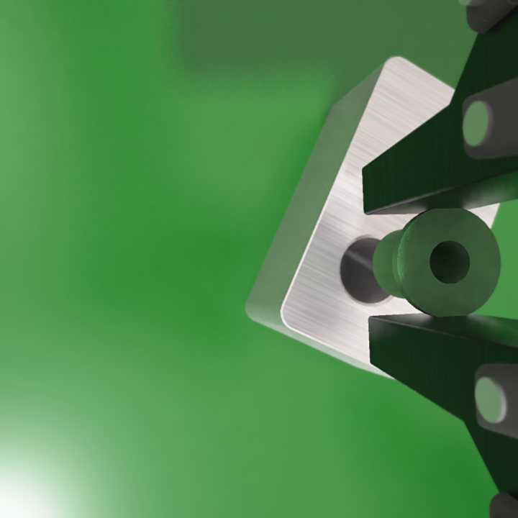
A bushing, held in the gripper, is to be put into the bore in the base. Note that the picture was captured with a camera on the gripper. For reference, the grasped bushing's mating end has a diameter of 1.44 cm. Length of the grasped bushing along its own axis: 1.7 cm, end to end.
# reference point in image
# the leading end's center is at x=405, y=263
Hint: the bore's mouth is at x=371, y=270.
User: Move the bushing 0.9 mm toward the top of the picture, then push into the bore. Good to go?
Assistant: No. That move goes the wrong way. Swing the bushing's rear end 5.9° to the far side, pivoting on its leading end. Move the bushing 0.9 mm toward the bottom of the picture. Then push it straight in.
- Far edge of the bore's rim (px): x=401, y=268
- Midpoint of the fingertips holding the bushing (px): x=412, y=263
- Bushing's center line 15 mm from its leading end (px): x=443, y=262
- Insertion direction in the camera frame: [-0.26, 0.05, 0.96]
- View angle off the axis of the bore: 27.7°
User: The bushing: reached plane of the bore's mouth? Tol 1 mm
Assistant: No
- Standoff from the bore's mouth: 14.3 mm
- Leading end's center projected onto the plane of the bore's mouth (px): x=372, y=266
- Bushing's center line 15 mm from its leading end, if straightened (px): x=451, y=260
